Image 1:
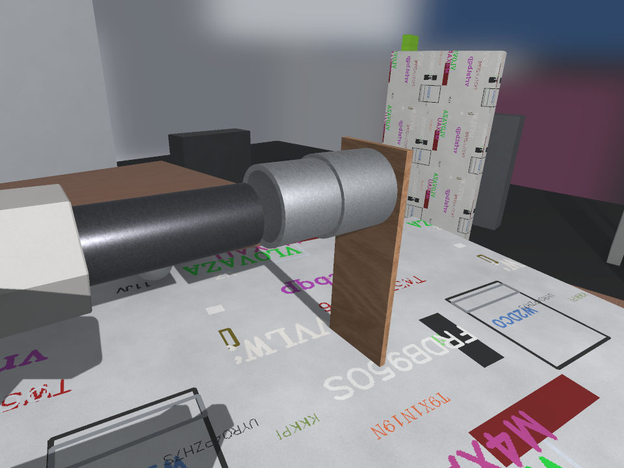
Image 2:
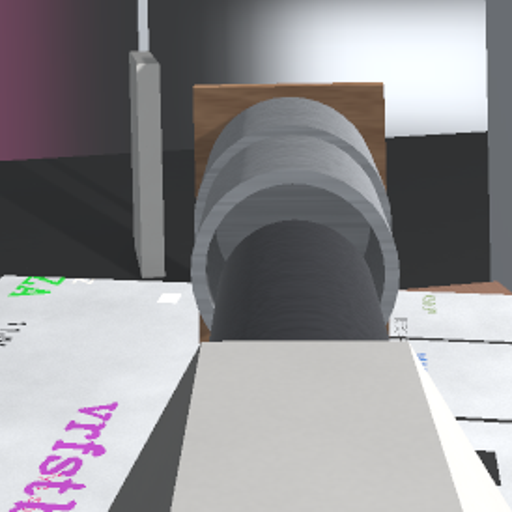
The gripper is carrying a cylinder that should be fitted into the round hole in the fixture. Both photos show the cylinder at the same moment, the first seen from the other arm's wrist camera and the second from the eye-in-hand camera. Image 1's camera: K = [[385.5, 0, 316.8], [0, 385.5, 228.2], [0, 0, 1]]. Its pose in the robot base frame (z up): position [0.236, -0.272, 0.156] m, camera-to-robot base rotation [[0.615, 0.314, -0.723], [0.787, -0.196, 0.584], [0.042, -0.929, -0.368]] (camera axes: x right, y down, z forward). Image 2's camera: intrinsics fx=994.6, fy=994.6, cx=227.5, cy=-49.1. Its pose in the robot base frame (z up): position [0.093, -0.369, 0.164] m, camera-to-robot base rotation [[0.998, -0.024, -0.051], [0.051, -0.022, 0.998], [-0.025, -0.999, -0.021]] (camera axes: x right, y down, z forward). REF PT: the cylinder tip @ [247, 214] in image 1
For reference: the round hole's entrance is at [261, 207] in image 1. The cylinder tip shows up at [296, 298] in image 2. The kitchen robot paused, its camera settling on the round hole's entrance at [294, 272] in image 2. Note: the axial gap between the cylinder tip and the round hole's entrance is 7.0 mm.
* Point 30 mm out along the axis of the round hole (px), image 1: [195, 219]
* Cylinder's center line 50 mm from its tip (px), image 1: [122, 238]
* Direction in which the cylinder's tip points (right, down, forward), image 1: [0.79, -0.19, 0.59]
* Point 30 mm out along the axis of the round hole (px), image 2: [297, 341]
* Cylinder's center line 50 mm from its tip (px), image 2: [304, 446]
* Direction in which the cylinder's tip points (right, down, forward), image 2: [0.05, -0.02, 1.00]
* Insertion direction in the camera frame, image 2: [0.05, -0.02, 1.00]
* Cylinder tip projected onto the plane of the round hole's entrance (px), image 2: [295, 284]
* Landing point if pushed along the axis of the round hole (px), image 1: [261, 211]

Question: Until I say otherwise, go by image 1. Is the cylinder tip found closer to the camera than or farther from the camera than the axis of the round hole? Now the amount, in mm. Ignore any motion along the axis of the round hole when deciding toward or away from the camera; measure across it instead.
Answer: Farther, 0.7 mm

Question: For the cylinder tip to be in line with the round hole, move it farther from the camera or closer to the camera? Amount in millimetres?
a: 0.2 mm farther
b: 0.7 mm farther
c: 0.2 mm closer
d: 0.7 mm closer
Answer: d

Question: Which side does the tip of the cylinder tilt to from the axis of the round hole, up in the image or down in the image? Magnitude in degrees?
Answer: 0°
